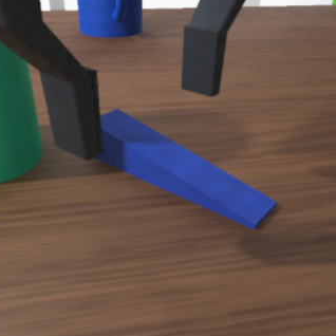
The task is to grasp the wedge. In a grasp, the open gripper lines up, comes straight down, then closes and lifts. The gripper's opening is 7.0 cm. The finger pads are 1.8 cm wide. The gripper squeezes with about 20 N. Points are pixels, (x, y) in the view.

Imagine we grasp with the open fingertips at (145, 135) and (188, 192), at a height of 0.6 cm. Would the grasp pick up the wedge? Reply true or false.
false
